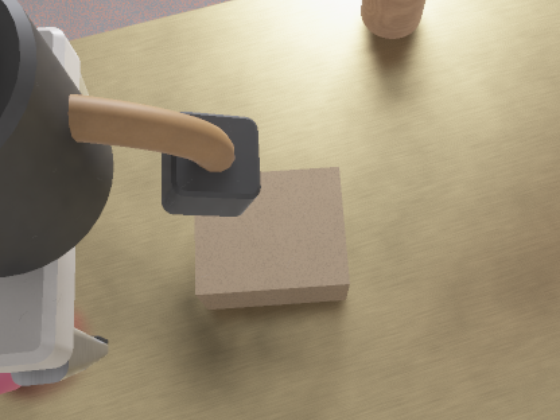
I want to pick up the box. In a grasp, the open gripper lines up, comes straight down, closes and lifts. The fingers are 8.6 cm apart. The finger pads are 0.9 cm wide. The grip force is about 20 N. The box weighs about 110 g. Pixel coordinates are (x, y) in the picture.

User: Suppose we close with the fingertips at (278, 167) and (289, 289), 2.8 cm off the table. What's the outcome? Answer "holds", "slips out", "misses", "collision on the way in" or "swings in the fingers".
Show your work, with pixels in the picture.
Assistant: Way in: a finger hits the box at (280, 282).
Answer: collision on the way in
